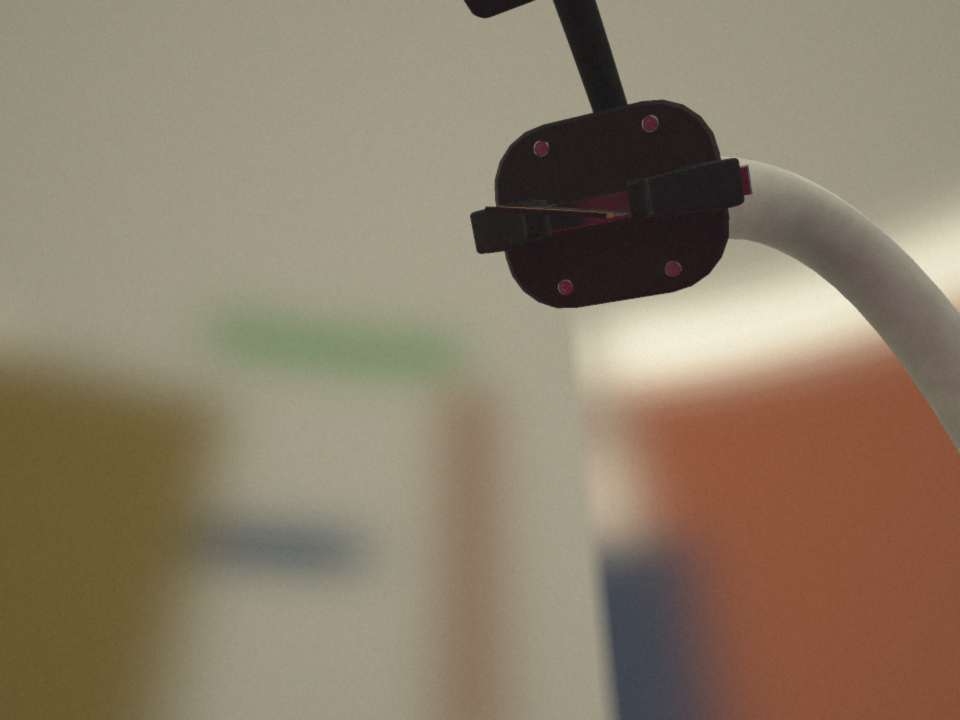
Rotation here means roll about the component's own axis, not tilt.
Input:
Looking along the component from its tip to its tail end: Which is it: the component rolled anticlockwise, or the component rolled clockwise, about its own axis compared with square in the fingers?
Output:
clockwise
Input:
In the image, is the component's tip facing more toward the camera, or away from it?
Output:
toward
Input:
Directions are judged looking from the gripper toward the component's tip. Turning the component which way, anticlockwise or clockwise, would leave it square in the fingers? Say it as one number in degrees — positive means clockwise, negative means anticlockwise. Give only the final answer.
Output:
+14
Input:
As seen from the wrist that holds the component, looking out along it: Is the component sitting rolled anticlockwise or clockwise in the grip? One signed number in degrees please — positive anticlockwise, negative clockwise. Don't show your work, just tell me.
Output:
+14
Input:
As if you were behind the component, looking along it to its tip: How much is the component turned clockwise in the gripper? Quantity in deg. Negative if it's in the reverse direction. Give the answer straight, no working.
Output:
-14
